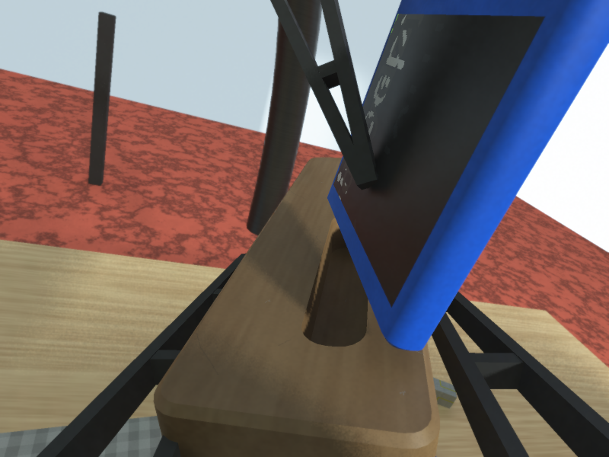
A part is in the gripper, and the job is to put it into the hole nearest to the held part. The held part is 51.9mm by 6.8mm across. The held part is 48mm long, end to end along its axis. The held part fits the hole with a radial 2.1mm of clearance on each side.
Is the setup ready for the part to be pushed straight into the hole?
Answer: Not yet. Swing the part's tail end 19.5 deg to the left, pivoting on its leading end. Turn it 17.5 deg clockwise, as seen from its tail end. Shift the part 3 mm to the left and 8 mm away from the viewer. Then guide it straight in.

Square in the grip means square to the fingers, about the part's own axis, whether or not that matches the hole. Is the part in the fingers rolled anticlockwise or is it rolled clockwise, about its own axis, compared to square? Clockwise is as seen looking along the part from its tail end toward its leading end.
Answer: Anticlockwise
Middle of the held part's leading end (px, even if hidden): [361, 255]
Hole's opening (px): [344, 261]
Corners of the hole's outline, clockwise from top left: [333, 214], [371, 216], [365, 349], [296, 342]
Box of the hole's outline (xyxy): [296, 214, 371, 349]
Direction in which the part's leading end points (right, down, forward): [-0.31, 0.85, 0.43]
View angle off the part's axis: 64.1 deg
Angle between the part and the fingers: 47.0 deg
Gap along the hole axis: 6 mm
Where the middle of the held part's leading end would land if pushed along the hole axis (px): [360, 280]
